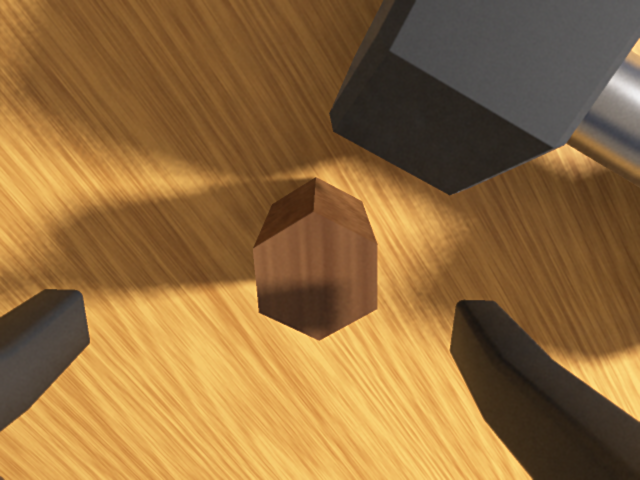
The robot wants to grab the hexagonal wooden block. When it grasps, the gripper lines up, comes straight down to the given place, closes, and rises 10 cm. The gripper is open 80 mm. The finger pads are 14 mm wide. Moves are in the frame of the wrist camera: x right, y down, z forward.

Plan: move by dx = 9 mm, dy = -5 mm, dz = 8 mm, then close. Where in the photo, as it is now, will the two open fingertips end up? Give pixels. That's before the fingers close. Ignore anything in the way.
[144, 290] and [480, 298]

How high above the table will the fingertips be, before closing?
52 mm

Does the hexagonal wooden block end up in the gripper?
No.
